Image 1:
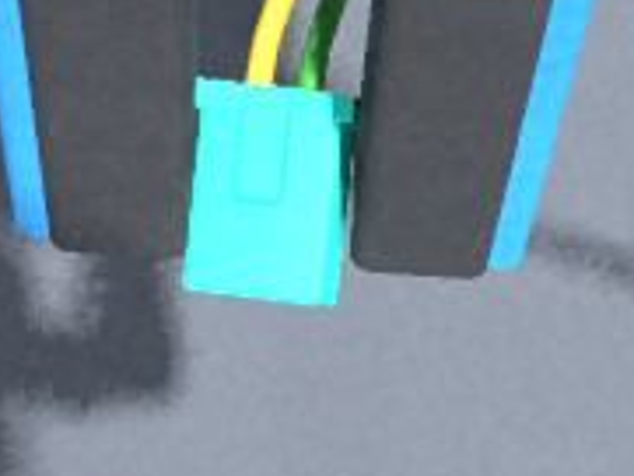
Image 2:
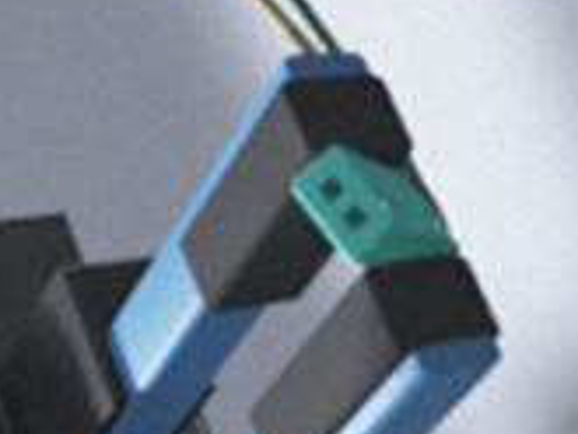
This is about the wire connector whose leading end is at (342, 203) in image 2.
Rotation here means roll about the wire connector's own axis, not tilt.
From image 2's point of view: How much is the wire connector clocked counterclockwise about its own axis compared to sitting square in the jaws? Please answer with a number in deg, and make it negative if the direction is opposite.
+13
